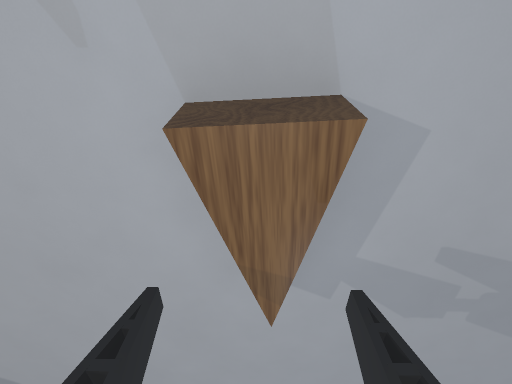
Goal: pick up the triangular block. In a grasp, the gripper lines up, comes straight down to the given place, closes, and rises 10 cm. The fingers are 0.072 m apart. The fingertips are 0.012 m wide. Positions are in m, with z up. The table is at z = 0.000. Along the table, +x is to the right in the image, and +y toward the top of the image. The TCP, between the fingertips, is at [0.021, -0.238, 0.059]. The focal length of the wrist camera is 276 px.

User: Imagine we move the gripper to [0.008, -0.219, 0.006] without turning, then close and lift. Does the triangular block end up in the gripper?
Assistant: No.
